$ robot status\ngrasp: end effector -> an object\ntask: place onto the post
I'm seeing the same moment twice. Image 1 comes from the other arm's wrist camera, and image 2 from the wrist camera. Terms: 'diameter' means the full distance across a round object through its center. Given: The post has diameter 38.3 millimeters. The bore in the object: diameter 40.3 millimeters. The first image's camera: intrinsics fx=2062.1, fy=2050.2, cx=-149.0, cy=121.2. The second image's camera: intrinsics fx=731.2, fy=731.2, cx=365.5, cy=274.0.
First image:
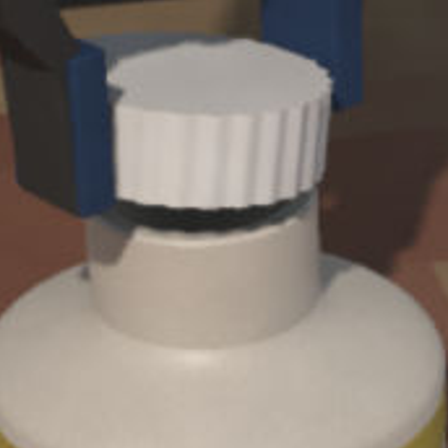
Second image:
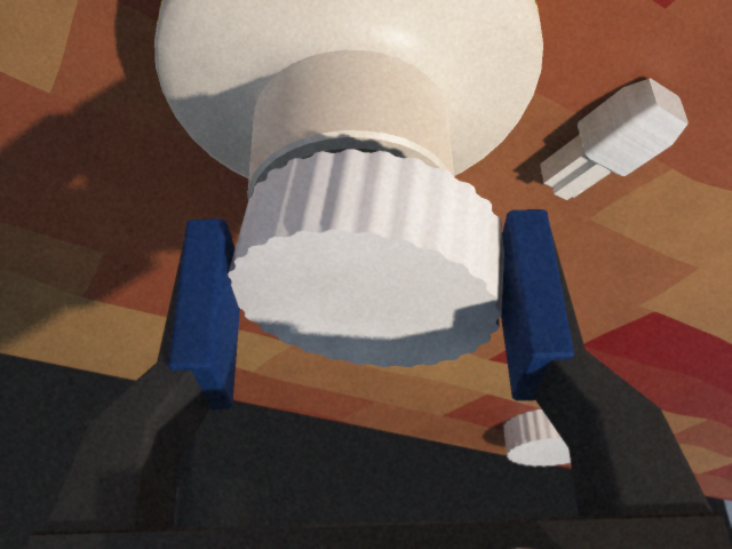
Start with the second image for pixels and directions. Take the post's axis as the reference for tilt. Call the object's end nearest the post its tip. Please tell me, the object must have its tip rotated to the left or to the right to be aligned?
To the left.
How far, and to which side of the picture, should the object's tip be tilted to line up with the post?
9° to the left
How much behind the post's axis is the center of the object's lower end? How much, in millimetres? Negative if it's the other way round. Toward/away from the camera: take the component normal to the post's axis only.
-0.2
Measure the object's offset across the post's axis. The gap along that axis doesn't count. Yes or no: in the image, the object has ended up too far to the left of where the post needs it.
No
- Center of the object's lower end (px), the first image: [179, 158]
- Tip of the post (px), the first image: [198, 188]
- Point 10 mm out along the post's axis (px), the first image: [196, 134]
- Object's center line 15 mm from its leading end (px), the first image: [186, 71]
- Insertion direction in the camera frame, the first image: [0.12, 0.91, 0.41]
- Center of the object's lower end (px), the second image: [374, 235]
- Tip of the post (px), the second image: [352, 205]
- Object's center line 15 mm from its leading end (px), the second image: [362, 308]
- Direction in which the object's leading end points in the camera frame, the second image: [0.14, -0.85, 0.51]
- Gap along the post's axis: 7.1 mm
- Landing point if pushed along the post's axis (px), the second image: [373, 203]
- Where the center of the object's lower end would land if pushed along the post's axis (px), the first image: [181, 196]
